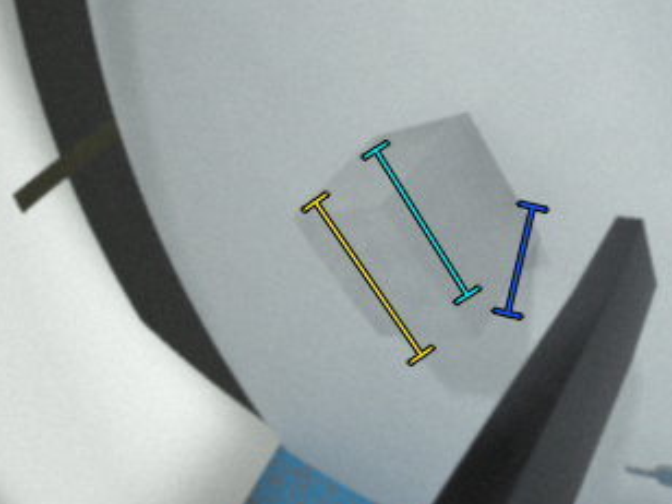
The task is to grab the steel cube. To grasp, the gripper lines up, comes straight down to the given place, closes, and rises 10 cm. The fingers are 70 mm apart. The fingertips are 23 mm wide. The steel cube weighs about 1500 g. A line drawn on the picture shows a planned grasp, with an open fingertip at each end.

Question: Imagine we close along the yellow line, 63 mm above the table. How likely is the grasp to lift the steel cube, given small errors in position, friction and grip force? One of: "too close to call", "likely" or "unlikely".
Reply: unlikely
